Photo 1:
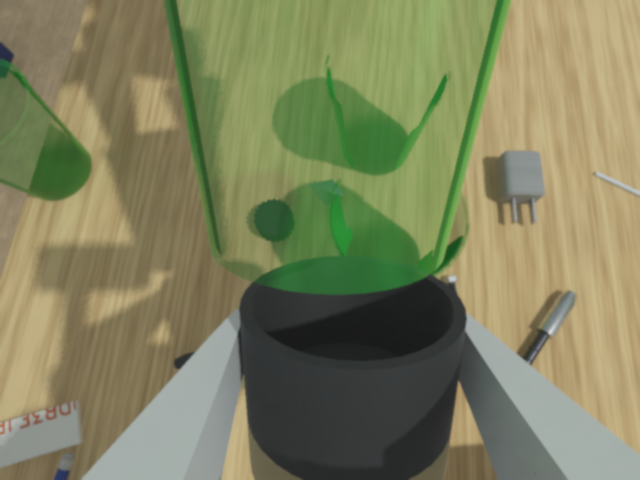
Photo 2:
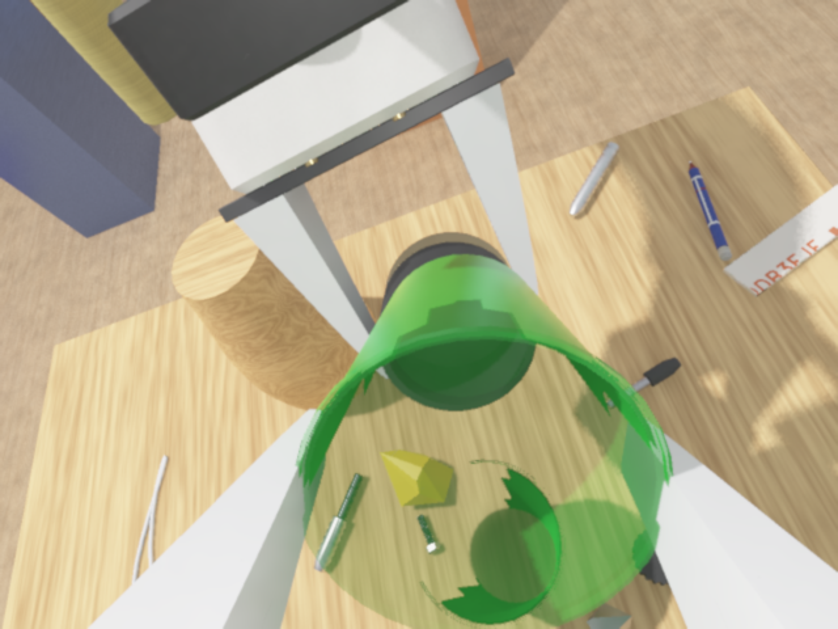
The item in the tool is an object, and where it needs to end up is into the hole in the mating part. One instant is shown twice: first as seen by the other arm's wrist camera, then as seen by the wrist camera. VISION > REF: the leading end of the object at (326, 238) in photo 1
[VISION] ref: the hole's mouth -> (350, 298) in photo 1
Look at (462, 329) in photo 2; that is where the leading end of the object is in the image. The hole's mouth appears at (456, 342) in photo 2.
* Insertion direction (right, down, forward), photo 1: [0.00, 0.94, 0.34]
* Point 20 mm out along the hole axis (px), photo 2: (459, 366)

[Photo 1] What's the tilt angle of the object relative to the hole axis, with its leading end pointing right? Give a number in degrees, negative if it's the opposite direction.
-1

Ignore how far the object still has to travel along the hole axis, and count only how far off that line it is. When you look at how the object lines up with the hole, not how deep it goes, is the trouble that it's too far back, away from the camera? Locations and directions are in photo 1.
No
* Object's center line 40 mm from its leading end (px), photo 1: (333, 47)
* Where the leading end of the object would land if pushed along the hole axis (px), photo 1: (326, 325)
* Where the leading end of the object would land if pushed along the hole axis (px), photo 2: (458, 304)
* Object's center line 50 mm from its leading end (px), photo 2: (470, 410)

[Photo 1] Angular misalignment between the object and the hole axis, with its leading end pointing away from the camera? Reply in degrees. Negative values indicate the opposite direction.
+1

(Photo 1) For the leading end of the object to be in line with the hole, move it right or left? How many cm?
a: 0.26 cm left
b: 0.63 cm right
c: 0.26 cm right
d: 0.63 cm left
b

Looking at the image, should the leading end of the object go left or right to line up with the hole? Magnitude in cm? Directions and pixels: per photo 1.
Right, 0.63 cm
